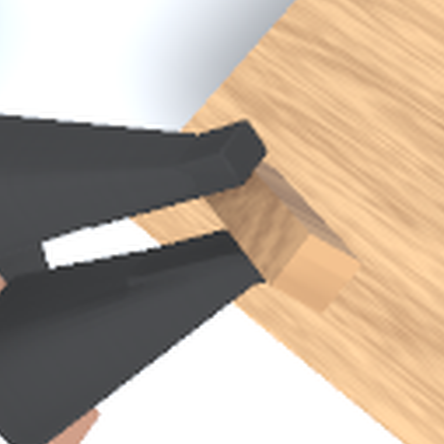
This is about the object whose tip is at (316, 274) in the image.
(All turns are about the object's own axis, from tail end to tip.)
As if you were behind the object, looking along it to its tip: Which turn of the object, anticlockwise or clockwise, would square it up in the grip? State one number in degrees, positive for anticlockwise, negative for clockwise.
24
